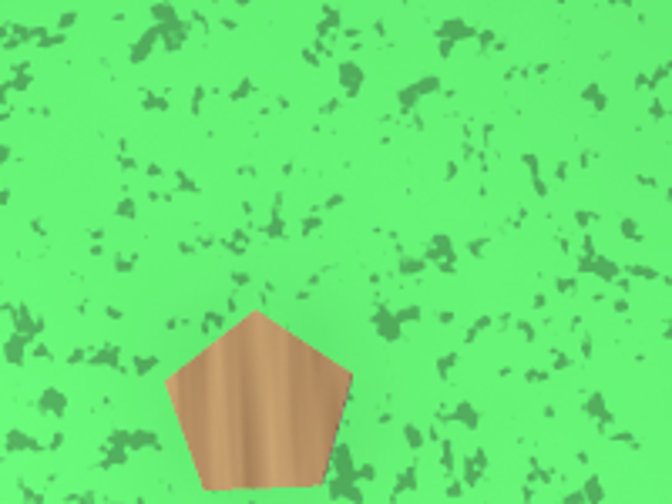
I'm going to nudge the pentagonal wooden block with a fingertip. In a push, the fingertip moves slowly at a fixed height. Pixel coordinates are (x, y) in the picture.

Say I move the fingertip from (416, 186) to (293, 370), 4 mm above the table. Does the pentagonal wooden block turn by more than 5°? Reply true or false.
false

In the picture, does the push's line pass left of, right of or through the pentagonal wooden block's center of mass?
Through it

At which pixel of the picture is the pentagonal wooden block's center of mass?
(262, 409)

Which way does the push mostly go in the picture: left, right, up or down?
down
